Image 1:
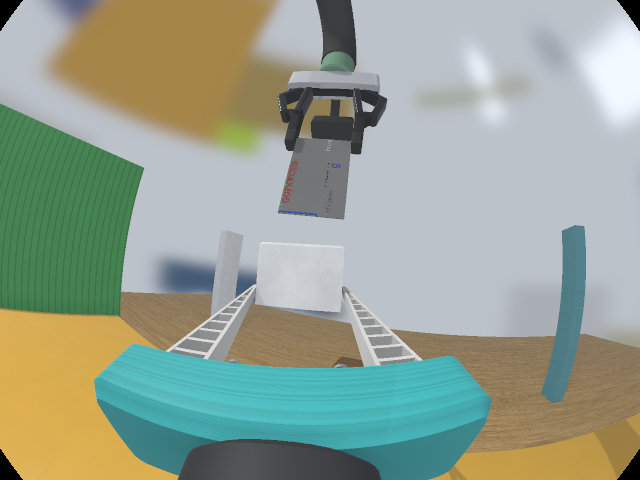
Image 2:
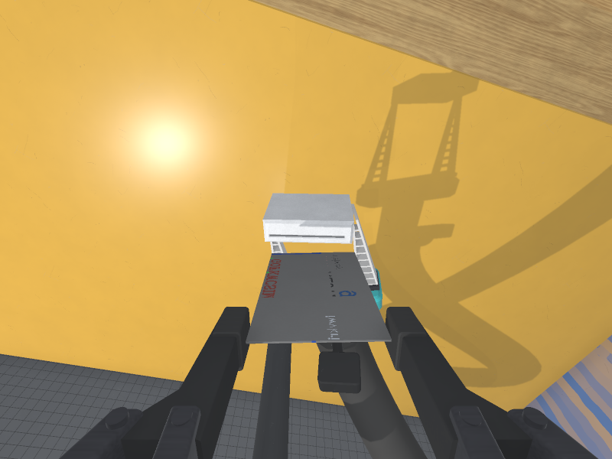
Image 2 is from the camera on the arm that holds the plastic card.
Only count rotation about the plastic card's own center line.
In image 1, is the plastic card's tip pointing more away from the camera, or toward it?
toward
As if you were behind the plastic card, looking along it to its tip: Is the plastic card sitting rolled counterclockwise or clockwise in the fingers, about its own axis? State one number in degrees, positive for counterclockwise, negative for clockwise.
1
